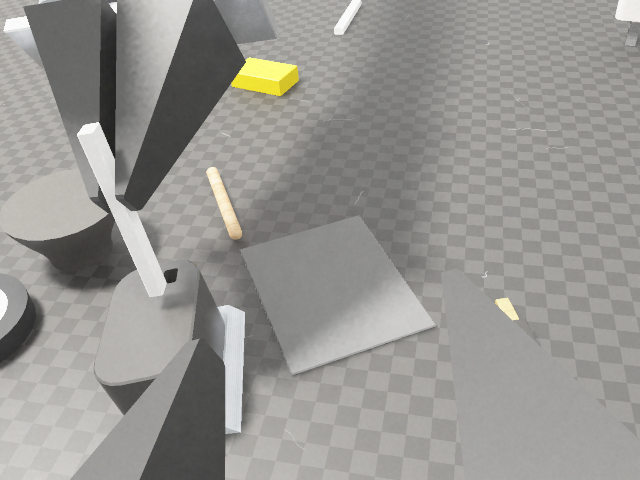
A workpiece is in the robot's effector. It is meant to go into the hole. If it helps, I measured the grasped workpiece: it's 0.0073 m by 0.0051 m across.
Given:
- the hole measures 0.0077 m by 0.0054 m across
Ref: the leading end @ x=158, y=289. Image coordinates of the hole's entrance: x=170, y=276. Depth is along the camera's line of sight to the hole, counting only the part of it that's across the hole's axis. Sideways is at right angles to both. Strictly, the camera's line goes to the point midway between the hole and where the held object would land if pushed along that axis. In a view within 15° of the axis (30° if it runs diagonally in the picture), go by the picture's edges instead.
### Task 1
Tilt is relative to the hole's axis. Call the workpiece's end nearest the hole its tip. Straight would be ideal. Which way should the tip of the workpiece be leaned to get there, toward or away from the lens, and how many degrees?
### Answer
Away from the lens, 4°
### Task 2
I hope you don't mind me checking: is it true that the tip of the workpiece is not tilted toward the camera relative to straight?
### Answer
No
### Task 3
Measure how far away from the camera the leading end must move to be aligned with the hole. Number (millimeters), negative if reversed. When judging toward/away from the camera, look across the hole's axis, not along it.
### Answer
12
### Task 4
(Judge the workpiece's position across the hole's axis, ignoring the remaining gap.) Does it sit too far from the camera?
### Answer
No.
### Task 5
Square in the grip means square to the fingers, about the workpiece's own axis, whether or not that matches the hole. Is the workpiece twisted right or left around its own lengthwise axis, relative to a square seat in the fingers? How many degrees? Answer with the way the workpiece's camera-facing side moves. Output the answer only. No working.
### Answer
Right, 8°
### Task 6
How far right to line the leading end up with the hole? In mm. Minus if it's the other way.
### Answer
6
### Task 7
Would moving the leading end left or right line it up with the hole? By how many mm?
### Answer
Right, 6 mm
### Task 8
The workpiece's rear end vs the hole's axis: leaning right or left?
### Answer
Right
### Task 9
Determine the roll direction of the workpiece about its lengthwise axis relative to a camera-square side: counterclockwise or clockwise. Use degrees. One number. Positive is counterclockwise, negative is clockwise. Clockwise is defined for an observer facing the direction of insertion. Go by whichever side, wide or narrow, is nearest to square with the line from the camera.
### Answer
-26
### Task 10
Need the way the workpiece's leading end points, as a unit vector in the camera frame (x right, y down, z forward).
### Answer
[0.18, 0.81, 0.56]
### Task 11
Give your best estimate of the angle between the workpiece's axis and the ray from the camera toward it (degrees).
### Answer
55°
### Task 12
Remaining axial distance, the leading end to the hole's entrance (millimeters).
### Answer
6 mm
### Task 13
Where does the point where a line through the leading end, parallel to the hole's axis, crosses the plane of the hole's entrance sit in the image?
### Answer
x=164, y=301
